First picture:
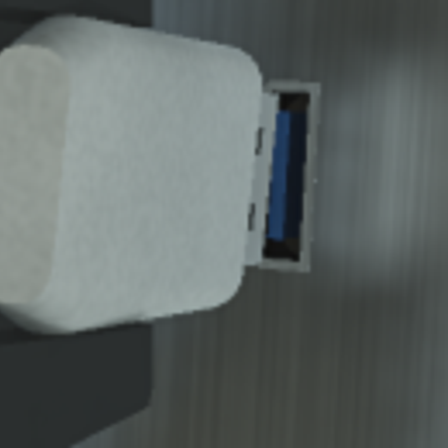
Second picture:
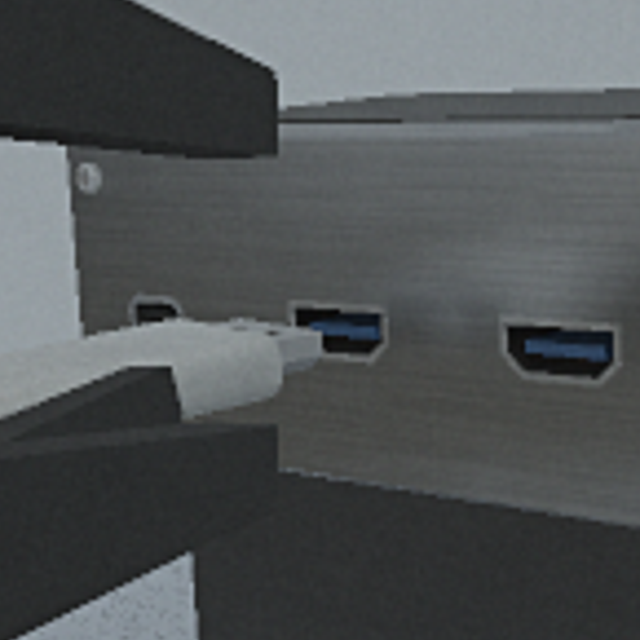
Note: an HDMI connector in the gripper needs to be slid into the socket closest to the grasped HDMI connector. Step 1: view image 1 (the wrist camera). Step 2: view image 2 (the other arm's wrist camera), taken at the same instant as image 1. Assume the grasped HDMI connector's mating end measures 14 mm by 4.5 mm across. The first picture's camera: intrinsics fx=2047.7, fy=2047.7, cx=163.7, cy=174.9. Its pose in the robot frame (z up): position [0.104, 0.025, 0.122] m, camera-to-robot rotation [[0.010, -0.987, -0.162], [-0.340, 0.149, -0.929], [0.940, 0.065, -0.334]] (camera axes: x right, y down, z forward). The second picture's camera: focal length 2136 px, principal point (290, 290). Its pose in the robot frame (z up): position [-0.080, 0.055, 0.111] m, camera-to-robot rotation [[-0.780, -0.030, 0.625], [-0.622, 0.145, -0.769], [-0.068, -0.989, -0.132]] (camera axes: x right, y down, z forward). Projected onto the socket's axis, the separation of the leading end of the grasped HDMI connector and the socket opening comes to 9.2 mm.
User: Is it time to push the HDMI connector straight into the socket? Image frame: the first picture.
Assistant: Not yet. Roll the HDMI connector 2° anticlockwise, as seen from its tail end. Then slide it straight in.
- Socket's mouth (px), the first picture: (276, 175)
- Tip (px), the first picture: (244, 176)
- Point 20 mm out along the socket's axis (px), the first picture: (203, 178)
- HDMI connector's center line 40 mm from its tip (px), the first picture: (56, 175)
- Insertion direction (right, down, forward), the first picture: [0.34, -0.01, 0.94]
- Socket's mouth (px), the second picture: (338, 331)
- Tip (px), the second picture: (282, 343)
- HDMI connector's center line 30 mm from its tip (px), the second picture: (76, 389)
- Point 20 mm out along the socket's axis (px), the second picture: (213, 358)
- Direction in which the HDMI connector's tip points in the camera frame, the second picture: [0.73, -0.15, 0.66]
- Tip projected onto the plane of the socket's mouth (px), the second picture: (338, 331)
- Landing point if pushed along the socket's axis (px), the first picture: (276, 175)
